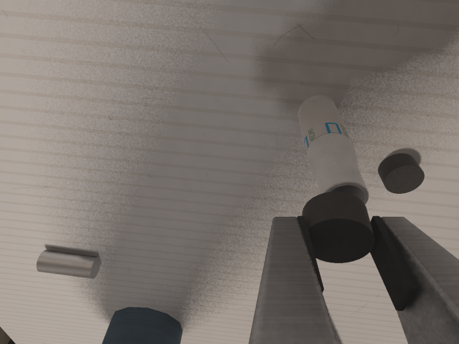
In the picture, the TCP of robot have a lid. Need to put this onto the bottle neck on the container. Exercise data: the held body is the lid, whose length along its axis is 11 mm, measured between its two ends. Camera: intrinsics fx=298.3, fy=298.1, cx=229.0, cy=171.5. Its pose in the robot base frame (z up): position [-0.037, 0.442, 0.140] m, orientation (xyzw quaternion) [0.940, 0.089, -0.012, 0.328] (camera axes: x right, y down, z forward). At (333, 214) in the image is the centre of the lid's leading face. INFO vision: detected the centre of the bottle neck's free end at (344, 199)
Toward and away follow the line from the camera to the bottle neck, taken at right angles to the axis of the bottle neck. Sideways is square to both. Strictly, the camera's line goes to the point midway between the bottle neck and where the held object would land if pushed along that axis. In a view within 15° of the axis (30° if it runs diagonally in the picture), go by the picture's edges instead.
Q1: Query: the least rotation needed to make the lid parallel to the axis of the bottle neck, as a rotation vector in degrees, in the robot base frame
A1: [-1, 5, 0]

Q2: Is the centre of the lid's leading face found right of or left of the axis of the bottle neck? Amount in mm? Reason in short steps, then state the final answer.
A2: Leading end at (333, 214), bottle neck at (344, 199)
Gap along the axis ≈ 7.8 mm
Pushed straight on, it lands at (329, 197)
Its miss has a component of 14.4 px left
Scale that way ≈ 3.12 px/mm
Offset = 14.4 / 3.12 = 4.6 mm
Answer: 4.6 mm left

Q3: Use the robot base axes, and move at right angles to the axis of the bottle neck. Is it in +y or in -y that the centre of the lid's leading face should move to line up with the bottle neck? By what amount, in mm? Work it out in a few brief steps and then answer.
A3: Move right ≈ 4.6 mm, along [0.84, 0.54, 0.00]
Move away from the camera ≈ 2.6 mm, along [0.54, -0.84, 0.00]
y: 4.6 × 0.54 + 2.6 × -0.84 = 0.3 mm
Answer: 0.3 mm +y

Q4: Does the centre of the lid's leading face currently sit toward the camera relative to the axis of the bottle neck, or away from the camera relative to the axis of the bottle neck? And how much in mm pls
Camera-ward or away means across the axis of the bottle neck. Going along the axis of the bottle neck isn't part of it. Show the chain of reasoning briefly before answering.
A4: Leading end at (333, 214), bottle neck at (344, 199)
Gap along the axis ≈ 7.8 mm
Pushed straight on, it lands at (329, 197)
Its miss has a component of 5.6 px toward the camera
Scale that way ≈ 2.14 px/mm
Offset = 5.6 / 2.14 = 2.6 mm
Answer: 2.6 mm toward

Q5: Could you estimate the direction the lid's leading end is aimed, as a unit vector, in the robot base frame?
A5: [0.09, 0.01, -1.00]

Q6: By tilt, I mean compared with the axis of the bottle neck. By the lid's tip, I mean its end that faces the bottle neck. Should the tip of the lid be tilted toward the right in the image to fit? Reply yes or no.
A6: no

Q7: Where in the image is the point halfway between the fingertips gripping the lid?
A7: (334, 226)

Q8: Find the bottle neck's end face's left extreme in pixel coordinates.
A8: (322, 204)

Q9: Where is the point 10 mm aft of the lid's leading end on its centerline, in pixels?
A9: (337, 238)

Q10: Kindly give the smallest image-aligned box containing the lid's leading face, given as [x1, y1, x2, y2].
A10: [302, 190, 367, 234]

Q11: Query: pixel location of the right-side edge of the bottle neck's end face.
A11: (368, 193)

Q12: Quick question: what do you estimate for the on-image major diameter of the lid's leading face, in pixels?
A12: 65

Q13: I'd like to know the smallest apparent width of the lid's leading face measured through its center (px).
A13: 44

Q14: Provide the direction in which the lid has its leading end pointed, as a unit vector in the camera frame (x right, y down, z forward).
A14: [0.17, -0.61, 0.78]

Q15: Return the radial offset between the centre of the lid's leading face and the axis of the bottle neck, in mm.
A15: 5.3
